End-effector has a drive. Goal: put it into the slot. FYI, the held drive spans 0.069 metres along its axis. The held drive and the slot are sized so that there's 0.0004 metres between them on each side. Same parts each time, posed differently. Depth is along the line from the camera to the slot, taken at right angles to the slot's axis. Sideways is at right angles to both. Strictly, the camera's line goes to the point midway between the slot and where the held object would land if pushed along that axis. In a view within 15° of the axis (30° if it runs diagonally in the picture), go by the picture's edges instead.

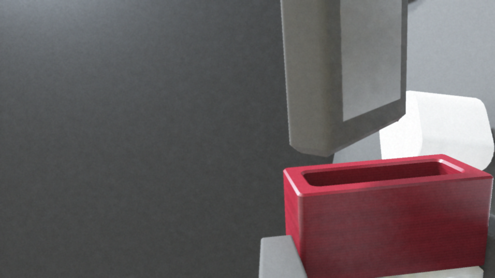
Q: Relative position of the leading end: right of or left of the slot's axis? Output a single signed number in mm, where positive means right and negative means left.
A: -4.7
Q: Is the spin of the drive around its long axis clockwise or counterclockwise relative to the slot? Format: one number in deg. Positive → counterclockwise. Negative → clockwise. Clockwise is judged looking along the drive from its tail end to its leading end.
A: 41
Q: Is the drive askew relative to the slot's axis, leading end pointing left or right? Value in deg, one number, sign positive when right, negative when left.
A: 1
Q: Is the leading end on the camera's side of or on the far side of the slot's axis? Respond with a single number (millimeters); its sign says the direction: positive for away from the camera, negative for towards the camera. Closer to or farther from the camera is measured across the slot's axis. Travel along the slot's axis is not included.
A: -7.1

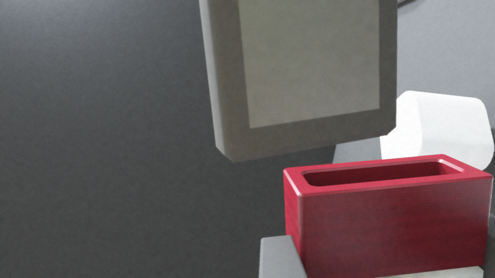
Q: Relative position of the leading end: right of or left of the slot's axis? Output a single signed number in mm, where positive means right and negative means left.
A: -12.3
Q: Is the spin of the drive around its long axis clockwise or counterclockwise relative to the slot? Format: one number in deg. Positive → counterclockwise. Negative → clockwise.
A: 12
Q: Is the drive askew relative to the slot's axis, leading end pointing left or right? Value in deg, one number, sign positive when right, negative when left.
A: 1
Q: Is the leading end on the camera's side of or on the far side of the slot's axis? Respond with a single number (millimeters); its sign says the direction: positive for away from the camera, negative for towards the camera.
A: -15.3

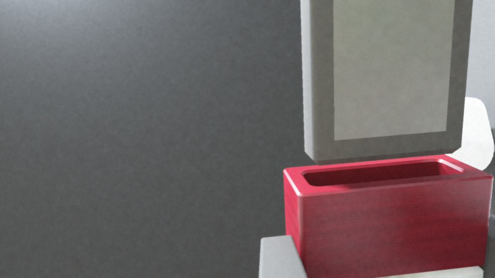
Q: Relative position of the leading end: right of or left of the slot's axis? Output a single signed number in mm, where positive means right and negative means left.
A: 0.0
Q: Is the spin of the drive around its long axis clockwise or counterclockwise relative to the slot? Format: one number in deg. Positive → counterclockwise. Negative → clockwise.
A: 0
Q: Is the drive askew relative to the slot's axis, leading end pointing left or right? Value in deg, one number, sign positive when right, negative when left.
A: 0
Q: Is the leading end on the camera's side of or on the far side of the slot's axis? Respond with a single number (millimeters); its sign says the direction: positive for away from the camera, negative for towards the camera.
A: 0.0

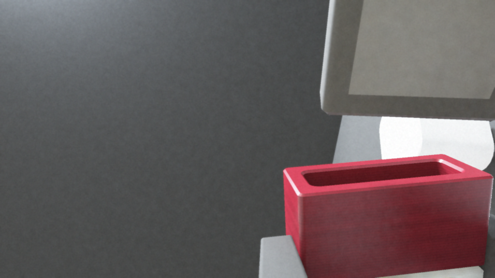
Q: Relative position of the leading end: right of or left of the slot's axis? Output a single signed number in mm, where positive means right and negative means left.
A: 3.7
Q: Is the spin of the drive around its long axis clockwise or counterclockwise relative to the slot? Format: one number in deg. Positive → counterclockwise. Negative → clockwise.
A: -13
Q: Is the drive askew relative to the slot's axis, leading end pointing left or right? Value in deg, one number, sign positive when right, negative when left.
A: -10
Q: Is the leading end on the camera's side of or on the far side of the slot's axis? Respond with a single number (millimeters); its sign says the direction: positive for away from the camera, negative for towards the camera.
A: -4.8

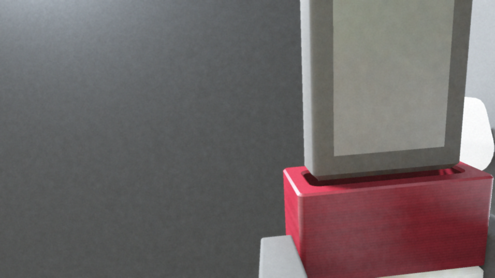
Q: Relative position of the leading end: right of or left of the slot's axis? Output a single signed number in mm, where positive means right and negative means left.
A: -0.1
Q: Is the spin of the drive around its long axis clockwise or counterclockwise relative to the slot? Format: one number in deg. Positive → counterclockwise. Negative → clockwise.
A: 0
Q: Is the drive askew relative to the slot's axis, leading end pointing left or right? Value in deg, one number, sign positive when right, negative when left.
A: 0
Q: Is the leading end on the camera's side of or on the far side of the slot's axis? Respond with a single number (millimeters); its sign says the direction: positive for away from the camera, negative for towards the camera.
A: 0.0

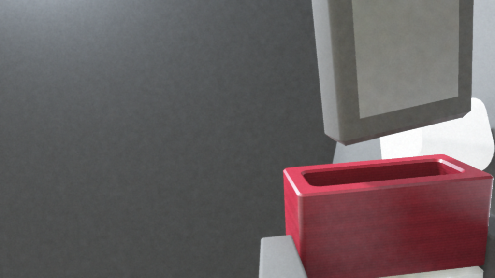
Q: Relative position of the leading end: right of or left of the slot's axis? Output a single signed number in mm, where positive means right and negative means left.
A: 3.0
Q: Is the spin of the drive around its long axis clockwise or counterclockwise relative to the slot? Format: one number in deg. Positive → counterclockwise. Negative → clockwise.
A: 9
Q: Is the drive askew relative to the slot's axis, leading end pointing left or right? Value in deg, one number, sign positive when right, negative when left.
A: 4
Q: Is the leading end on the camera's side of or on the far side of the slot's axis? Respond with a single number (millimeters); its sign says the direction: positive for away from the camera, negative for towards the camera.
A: 3.7
